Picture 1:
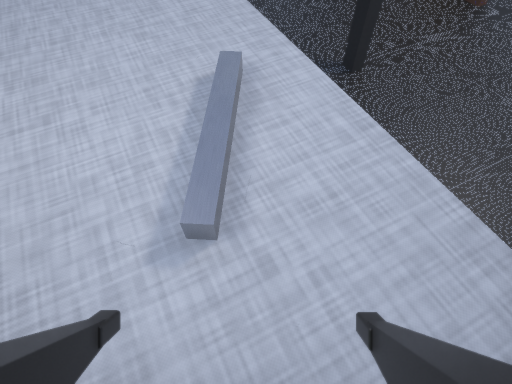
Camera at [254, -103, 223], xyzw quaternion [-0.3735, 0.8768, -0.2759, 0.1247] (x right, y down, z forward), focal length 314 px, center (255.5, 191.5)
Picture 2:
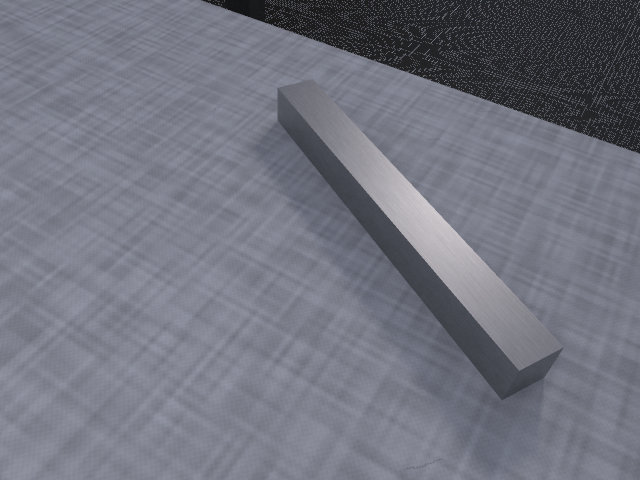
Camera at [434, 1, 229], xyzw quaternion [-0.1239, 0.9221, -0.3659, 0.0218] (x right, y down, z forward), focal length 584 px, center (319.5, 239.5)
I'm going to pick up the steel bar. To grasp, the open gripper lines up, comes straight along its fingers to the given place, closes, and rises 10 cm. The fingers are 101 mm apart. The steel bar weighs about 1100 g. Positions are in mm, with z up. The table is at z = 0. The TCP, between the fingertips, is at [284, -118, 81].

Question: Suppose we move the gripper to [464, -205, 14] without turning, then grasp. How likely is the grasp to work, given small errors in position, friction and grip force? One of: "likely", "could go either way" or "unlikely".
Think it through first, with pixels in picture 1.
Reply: Open fingertips: [131, 129] and [236, 129]
Their height above the table: 14 mm
Way in: clear.
The fingers overlap it by 16 mm from their tips.
Width at the pads: 25 mm
Once gripped, the pads press on it head-on.
Weight: about 1100 g
Center of mass: [218, 128]
The pads can hold that.
Answer: likely

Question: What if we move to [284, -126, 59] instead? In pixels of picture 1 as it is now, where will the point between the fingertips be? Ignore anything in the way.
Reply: [251, 321]

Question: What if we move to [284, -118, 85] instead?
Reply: [237, 319]

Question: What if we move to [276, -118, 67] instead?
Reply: [250, 341]

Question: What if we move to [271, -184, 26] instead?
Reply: [332, 282]

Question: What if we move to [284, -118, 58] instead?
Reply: [240, 332]

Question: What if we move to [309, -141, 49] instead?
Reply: [241, 272]

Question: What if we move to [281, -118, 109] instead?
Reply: [239, 309]

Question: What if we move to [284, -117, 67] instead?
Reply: [236, 331]
